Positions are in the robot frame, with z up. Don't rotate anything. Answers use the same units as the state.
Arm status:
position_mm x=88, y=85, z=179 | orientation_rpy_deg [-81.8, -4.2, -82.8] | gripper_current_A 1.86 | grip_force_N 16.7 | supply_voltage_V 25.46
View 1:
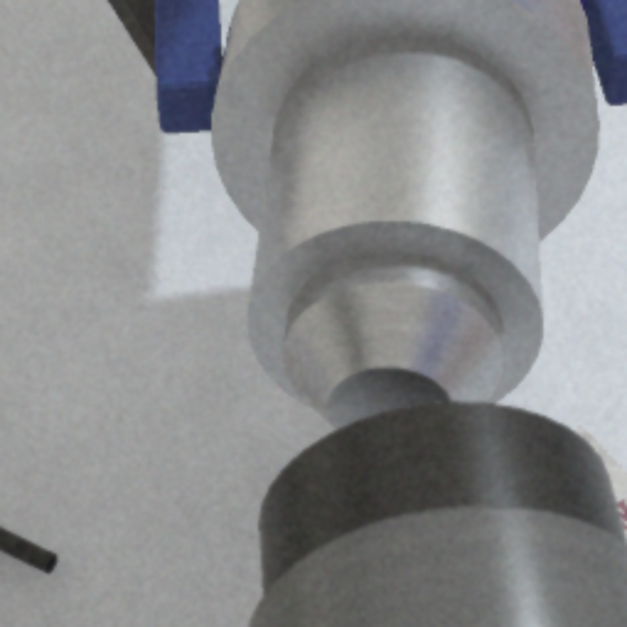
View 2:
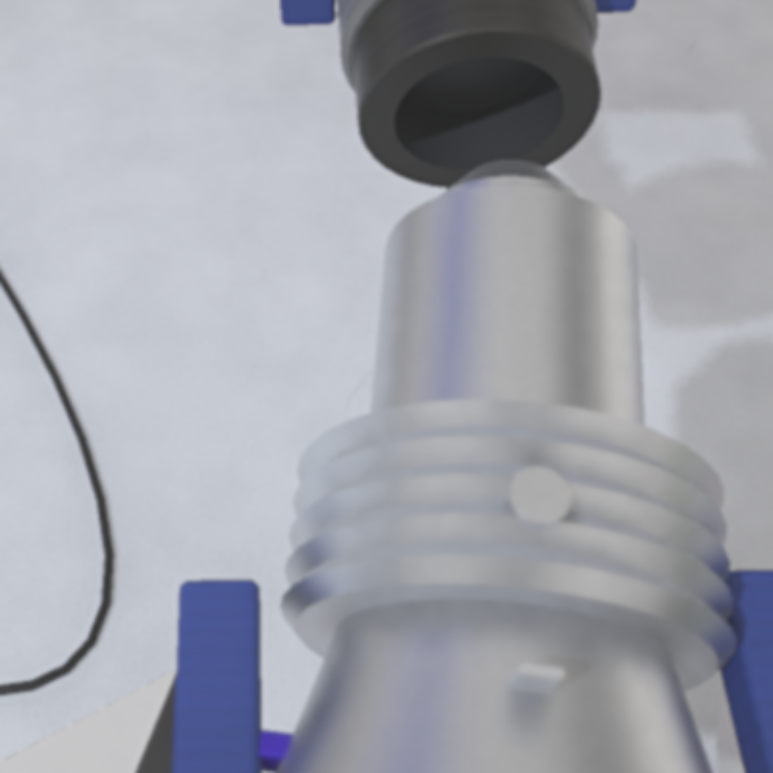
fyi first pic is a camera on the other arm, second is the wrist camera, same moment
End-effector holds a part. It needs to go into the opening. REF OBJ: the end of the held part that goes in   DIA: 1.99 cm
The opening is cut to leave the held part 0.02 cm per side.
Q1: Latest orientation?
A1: [-81.8, -4.2, -82.8]
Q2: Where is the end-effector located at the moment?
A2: x=88, y=85, z=179
